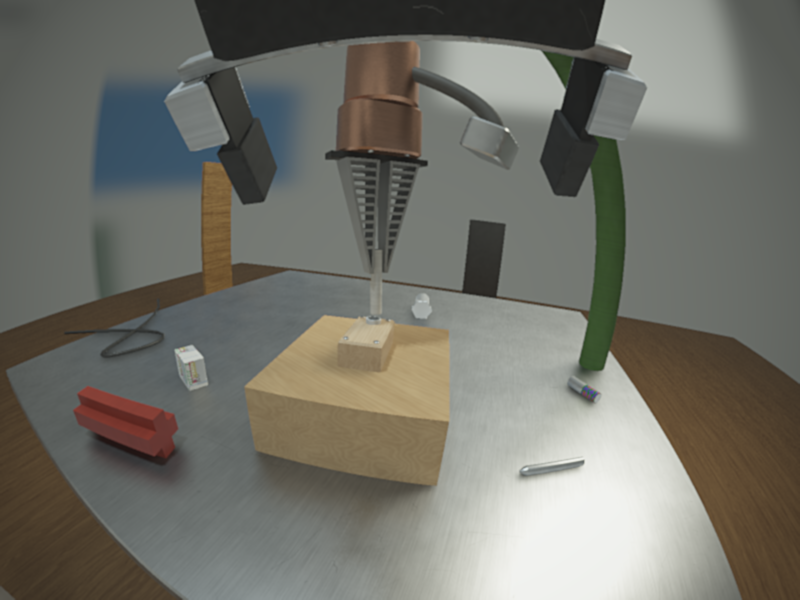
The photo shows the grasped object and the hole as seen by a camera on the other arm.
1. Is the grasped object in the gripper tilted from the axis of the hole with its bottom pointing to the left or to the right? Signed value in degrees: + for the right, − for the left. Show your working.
Bottom at (375, 313)
50 mm back along its center line: (376, 259)
If it were straight, that would be at (379, 259)
The difference has a component of 2.3 px to the left
At about 1.12 px/mm, that's 2.3 / 1.12 = 2.1 mm
Its top leans asin(2.1 / 50) = 2° that way, so its bottom points to the right
Answer: 2

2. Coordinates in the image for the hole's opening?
(373, 318)

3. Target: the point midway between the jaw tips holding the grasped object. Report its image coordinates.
(376, 272)

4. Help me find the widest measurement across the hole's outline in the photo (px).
12

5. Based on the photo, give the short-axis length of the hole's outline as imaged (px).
4

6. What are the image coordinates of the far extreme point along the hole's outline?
(373, 316)

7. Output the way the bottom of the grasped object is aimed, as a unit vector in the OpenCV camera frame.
[-0.03, 0.96, 0.29]

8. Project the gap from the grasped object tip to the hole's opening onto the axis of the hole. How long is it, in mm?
6.3 mm

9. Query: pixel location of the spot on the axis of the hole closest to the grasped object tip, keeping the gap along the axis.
(373, 311)

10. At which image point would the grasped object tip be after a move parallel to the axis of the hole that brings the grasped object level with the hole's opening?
(375, 319)
